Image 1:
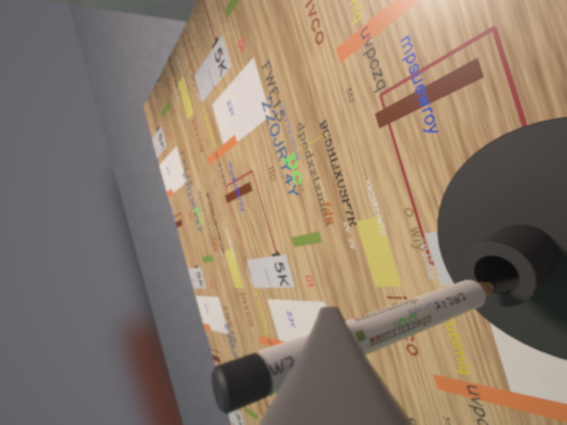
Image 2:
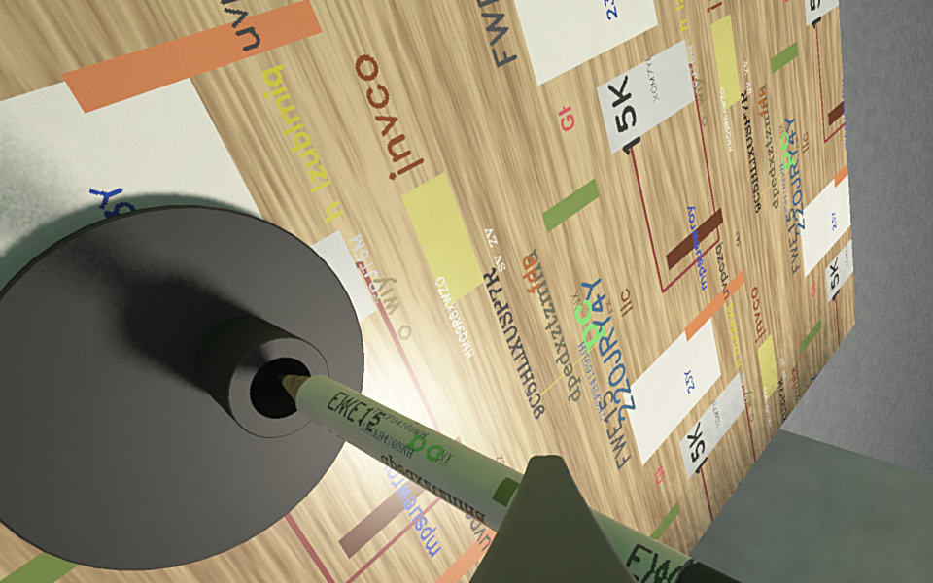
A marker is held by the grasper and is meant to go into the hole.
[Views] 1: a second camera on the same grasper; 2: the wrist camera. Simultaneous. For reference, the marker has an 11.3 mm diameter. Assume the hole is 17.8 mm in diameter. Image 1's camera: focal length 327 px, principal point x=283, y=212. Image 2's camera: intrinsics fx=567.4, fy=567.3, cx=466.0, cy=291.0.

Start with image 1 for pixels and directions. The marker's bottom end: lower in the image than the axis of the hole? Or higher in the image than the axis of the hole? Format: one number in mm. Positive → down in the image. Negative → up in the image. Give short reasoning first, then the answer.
Leading end at x=495, y=284, hole at x=495, y=274
Gap along the axis ≈ 1.4 mm
Pushed straight in, it lands at x=496, y=283
Its miss has a component of 8.1 px down in the image
Scale that way ≈ 2.07 px/mm
Offset = 8.1 / 2.07 = 3.9 mm
Final answer: 3.9
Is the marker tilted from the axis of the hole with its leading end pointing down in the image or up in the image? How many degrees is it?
Down, 4°
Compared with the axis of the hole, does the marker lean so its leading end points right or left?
Right
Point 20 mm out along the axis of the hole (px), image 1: x=476, y=290
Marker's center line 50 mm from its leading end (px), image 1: x=419, y=313
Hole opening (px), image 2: x=281, y=387
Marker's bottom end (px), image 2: x=279, y=376
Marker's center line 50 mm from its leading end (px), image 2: x=397, y=441
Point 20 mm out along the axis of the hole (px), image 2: x=310, y=409
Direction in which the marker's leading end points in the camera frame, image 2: [-0.73, -0.19, 0.65]
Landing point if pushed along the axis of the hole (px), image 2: x=277, y=375
